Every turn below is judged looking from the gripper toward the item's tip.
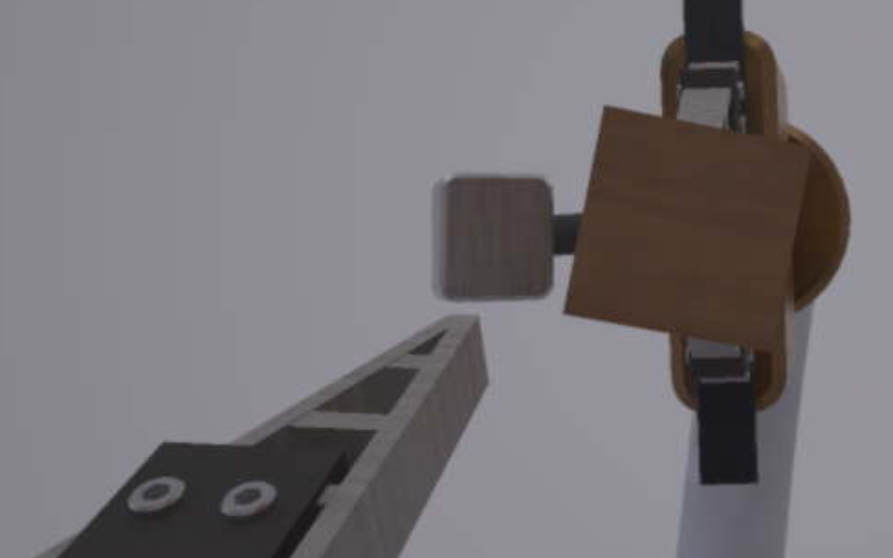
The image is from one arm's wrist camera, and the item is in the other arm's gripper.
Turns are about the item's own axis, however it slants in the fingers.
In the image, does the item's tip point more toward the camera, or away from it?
Toward

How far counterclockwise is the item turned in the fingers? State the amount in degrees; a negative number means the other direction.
13.0

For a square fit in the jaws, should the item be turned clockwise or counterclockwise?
Clockwise
